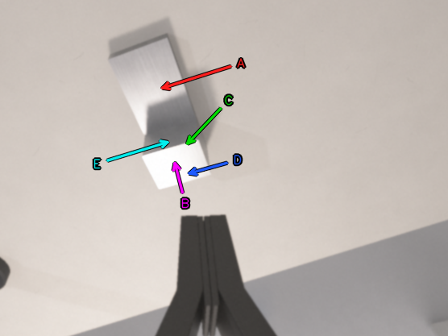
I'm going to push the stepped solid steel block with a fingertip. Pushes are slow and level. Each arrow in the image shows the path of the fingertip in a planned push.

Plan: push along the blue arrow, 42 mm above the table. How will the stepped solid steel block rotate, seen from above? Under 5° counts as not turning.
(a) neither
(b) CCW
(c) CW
c
